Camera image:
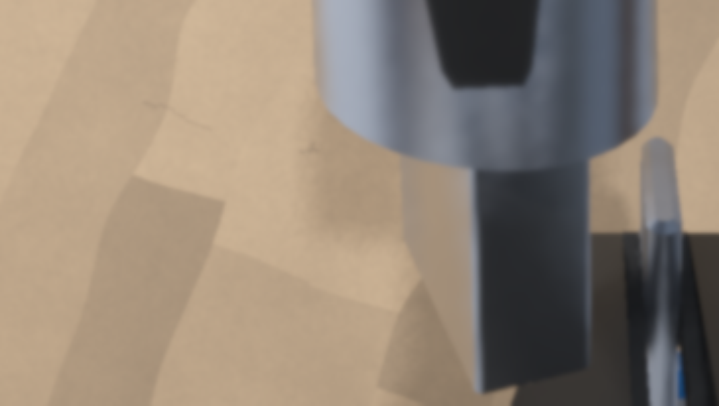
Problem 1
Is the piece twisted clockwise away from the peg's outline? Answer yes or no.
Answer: No

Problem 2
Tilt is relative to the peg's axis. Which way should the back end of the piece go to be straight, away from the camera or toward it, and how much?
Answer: Toward the camera, 5 degrees.

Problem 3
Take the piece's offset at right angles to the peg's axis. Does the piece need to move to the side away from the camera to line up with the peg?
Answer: Yes

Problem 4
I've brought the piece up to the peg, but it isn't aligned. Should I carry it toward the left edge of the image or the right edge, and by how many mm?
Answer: The right edge, 15 mm
